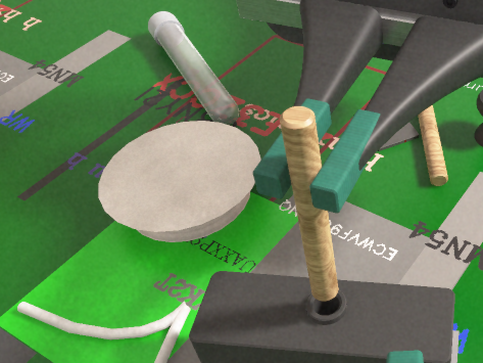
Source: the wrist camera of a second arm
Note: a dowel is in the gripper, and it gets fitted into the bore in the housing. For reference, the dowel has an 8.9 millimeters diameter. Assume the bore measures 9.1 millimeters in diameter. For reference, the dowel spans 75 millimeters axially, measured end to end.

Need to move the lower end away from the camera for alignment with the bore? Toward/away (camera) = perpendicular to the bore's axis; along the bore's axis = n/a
Yes

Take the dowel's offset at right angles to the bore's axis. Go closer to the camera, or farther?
Farther.
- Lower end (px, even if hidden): [325, 291]
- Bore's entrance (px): [325, 302]
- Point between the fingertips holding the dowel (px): [295, 193]
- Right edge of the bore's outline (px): [339, 300]
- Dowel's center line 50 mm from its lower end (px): [308, 185]
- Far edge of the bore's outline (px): [324, 292]
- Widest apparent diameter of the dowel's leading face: 21 px
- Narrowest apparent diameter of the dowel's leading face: 17 px
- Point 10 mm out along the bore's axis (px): [322, 285]
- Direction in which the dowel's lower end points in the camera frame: [0.01, 0.70, 0.71]
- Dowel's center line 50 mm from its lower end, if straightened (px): [306, 185]
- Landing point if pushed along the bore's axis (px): [327, 304]
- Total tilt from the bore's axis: 1°
